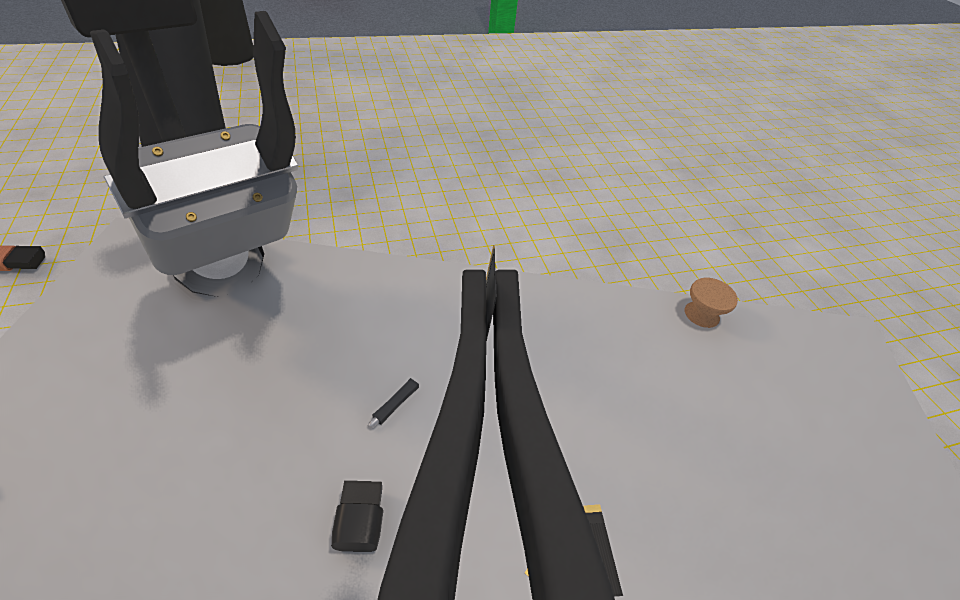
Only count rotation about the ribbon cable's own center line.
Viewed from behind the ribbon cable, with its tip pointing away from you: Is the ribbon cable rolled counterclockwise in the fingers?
no

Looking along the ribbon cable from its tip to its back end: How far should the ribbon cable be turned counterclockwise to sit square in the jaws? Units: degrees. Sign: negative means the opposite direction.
-12

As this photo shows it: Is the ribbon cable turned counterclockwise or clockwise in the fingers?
clockwise
